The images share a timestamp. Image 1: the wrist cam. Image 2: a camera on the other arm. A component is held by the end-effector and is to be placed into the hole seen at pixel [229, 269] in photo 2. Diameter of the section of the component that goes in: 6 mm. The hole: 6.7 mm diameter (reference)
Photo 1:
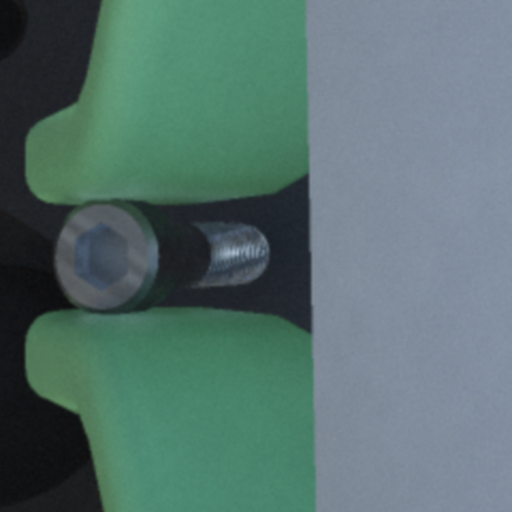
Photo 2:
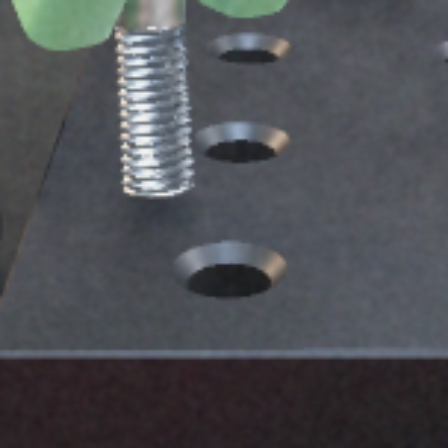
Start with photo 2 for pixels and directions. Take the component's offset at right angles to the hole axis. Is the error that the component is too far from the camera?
Yes
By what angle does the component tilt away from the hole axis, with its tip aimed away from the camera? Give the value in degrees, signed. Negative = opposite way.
-6
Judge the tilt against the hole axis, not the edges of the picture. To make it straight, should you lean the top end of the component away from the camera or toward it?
toward
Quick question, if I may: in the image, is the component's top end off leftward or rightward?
It is off 3° leftward.
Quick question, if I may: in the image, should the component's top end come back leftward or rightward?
It should come back 3° rightward.
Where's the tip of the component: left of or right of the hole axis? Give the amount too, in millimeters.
6 mm left
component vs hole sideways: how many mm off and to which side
6 mm, left
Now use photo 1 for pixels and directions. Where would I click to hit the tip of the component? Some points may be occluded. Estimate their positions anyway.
(242, 253)
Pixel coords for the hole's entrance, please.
(375, 256)
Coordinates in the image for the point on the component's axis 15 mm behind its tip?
(178, 255)
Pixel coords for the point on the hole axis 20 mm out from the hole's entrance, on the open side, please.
(334, 258)
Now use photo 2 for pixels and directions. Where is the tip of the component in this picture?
(158, 187)
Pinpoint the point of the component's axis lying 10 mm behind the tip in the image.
(152, 73)
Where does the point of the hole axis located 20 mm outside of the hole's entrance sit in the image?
(234, 30)
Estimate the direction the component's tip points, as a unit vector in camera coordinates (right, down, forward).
[0.00, 0.98, 0.21]
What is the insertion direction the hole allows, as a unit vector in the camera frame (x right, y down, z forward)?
[-0.07, 0.95, 0.30]
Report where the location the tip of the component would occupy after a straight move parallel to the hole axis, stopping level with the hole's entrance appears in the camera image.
(158, 205)
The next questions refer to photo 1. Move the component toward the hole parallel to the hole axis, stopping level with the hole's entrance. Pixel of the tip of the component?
(247, 253)
